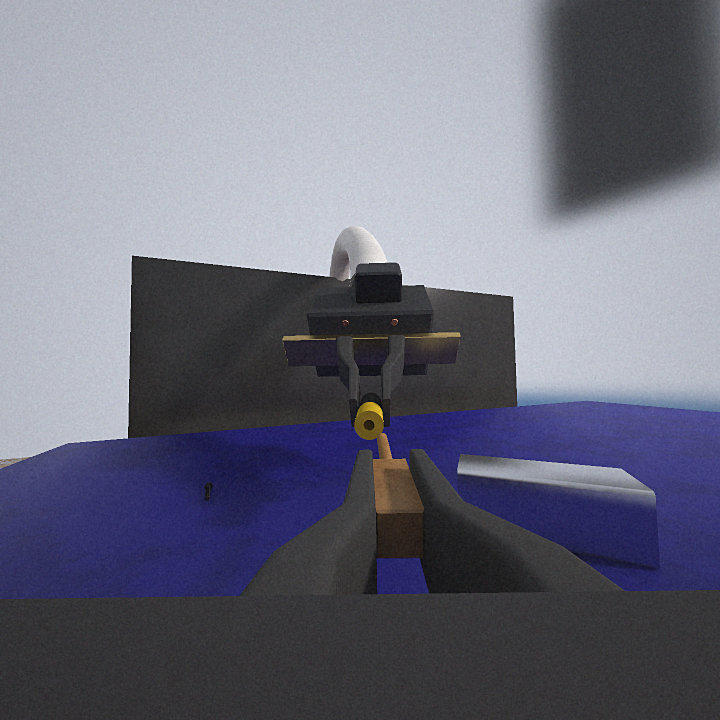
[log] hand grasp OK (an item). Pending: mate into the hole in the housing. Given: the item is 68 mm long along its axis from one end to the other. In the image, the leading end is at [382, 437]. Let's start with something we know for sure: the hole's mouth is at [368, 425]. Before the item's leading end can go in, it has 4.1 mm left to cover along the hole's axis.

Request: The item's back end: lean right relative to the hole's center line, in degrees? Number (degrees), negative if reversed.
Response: 2.0

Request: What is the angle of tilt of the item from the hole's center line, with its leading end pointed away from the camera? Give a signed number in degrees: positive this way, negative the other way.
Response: 0.9

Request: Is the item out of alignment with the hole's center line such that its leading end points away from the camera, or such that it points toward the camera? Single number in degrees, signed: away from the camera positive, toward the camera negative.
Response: 0.9

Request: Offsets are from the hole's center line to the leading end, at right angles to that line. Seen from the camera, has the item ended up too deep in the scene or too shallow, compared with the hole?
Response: Too deep

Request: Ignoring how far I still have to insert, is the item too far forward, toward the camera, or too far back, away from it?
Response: It's too far back.

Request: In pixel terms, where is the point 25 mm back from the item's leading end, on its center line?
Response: [385, 458]

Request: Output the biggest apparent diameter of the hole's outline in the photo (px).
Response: 11

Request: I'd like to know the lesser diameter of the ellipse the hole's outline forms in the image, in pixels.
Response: 11

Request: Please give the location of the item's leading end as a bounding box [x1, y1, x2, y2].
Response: [376, 432, 387, 443]

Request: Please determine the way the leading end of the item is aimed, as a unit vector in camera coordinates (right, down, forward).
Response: [0.01, -0.01, 1.00]

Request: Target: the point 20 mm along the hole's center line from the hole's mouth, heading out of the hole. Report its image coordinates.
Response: [367, 438]

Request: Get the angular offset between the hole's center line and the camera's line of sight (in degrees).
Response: 15.1

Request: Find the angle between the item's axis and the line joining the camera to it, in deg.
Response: 16.9

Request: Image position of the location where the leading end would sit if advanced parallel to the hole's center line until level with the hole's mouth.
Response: [381, 435]
